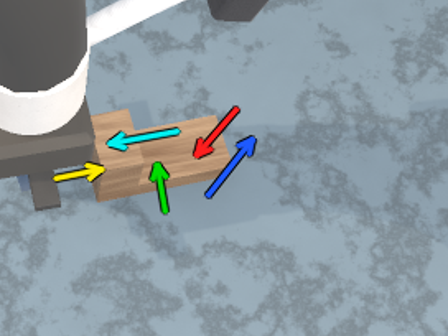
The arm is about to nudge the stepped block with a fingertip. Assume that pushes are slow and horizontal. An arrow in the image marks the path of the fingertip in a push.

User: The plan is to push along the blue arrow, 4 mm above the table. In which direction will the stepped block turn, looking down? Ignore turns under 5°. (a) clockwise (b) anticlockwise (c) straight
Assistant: b
